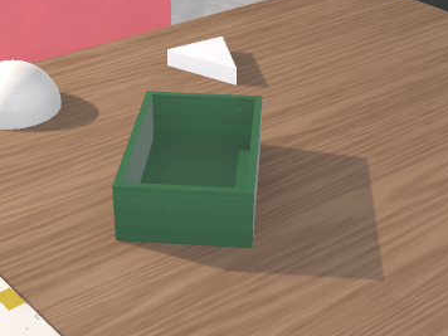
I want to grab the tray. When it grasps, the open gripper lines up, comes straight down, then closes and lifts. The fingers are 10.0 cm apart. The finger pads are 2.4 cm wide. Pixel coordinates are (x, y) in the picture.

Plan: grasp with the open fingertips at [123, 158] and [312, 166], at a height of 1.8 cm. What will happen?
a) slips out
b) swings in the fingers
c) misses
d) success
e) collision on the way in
d
